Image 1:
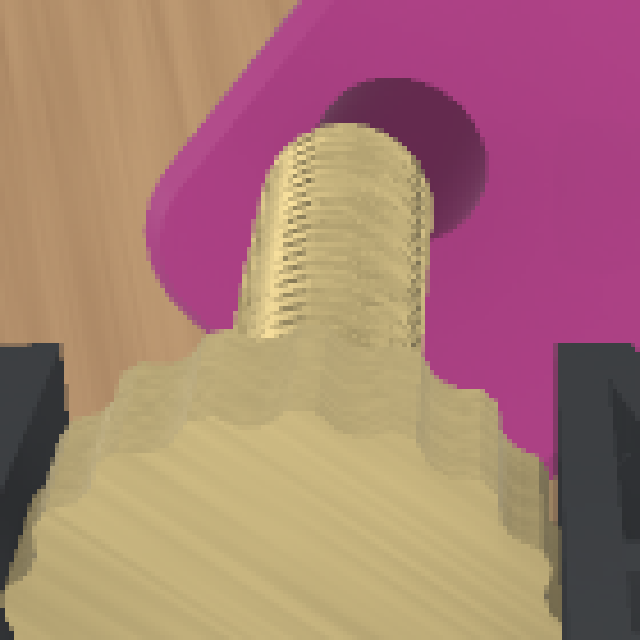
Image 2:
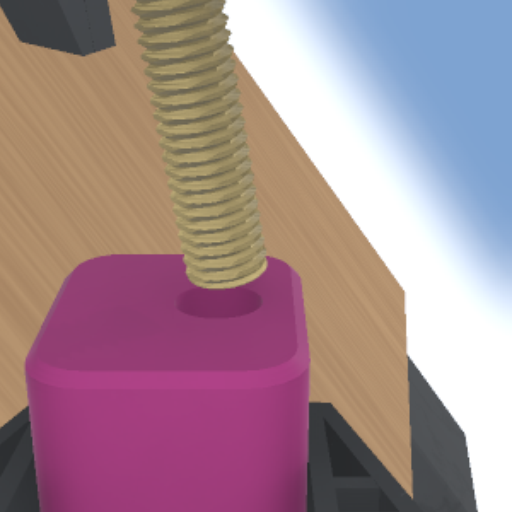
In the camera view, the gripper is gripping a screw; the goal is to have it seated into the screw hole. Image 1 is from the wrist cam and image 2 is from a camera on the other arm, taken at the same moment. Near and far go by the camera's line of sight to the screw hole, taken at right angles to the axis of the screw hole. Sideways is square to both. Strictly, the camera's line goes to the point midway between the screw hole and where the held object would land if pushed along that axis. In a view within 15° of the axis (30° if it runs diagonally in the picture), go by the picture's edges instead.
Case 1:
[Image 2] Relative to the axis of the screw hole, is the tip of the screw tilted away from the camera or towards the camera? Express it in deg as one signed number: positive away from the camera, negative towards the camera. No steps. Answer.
6
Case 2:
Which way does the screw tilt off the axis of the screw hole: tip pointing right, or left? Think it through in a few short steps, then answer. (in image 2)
Tip at (227, 270)
30 mm back along its center line: (189, 62)
If it were straight, that would be at (225, 53)
The difference has a component of 35.7 px left
At about 7.77 px/mm, that's 35.7 / 7.77 = 4.6 mm
Its tail end leans asin(4.6 / 30) = 9° that way, so its tip points right
Final answer: right
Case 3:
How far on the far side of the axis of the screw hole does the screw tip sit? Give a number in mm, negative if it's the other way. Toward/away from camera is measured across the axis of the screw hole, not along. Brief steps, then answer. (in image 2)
Image 2: tip at (227, 270), screw hole at (218, 301)
Image 1: tip at (347, 198), screw hole at (399, 161)
Let g be the gap along the axis, d the offset away from image 2's camera, and s the offset to the right in image 2
s ≈ 1.4 mm
In image 2 it looks 4.3 mm out along the axis: 0.93 g + 0.37 d = 4.3
In image 1 it looks 4.1 mm out along the axis: 0.44 g + 0.89 d - 0.11 s = 4.1
Solving: g = 3.4 mm, d = 3.1 mm
Final answer: 3.1
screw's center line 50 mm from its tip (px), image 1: (297, 577)
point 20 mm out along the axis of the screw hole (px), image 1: (329, 279)
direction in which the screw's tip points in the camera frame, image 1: [-0.01, -0.44, 0.90]
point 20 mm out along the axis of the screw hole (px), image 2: (215, 161)
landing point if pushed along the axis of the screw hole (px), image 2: (228, 293)
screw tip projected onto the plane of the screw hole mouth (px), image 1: (359, 180)
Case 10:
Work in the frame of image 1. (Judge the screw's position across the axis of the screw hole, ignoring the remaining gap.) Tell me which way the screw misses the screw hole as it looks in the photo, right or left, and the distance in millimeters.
Left, 1.8 millimeters
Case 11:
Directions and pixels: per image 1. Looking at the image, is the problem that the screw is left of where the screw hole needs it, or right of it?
It's left of it.
